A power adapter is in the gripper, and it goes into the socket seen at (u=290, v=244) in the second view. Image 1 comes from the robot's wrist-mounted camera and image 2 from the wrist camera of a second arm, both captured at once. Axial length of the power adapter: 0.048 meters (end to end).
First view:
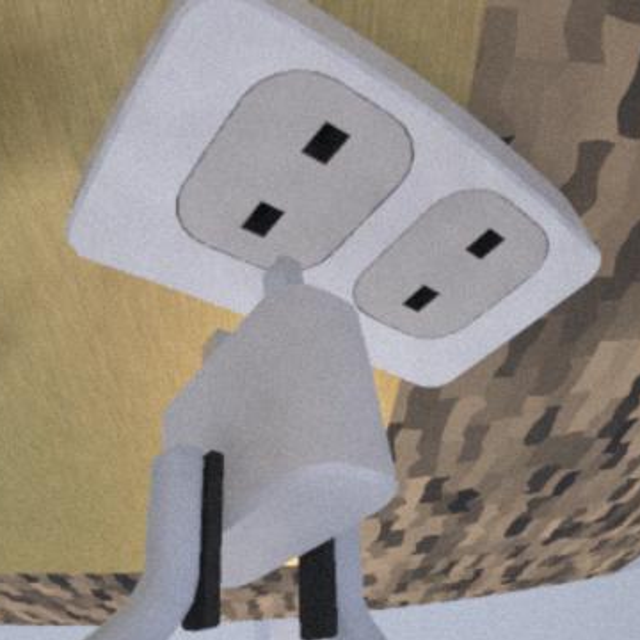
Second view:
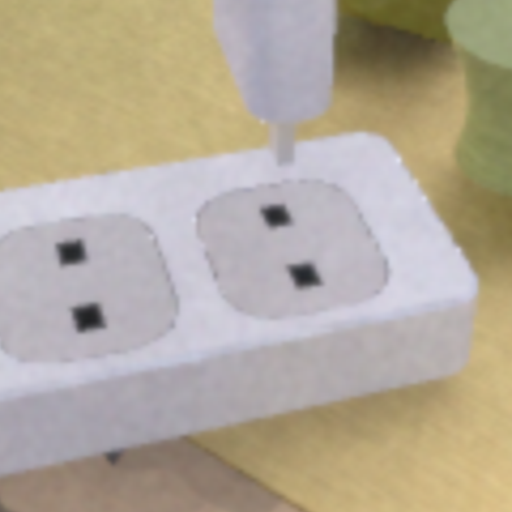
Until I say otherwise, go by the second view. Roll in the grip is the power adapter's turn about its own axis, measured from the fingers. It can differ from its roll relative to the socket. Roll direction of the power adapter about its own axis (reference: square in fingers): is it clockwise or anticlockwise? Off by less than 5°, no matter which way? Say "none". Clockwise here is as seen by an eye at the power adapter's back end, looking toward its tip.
none
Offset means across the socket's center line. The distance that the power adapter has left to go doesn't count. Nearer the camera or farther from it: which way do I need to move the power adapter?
Nearer the camera.
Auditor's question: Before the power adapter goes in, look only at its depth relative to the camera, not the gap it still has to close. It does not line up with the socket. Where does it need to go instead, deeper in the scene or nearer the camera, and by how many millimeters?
Nearer the camera, 17.0 mm
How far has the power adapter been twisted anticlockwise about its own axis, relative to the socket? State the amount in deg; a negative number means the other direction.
-2
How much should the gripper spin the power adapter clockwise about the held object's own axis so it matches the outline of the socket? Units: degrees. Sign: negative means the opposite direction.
-2
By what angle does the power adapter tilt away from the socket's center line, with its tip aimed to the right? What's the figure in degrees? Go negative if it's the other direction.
-1
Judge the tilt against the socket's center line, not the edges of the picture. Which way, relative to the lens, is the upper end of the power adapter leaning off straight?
Toward the lens
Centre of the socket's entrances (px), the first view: (292, 183)
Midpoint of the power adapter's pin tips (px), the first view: (247, 304)
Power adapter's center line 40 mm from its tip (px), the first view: (262, 492)
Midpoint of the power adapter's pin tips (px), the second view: (269, 128)
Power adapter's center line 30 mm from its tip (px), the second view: (269, 8)
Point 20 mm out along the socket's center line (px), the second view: (289, 170)
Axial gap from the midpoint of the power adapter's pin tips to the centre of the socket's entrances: 19.4 mm
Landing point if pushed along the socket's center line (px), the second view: (270, 199)
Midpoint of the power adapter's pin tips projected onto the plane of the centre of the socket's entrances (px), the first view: (244, 239)
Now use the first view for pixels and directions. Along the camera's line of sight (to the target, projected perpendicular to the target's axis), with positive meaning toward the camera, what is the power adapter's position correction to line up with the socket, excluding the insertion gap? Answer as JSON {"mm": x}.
{"mm": 13.6}
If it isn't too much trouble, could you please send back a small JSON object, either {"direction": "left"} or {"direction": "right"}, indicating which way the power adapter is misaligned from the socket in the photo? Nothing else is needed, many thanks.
{"direction": "left"}
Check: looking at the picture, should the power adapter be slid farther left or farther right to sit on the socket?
Farther right
